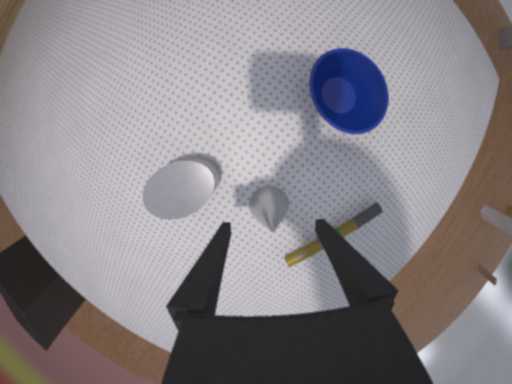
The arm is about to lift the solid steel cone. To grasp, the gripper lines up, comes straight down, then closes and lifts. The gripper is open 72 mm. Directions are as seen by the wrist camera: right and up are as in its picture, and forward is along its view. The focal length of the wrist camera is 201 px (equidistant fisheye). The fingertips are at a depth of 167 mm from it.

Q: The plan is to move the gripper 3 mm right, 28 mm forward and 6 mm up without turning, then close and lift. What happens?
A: It's held firmly, and lifts cleanly.
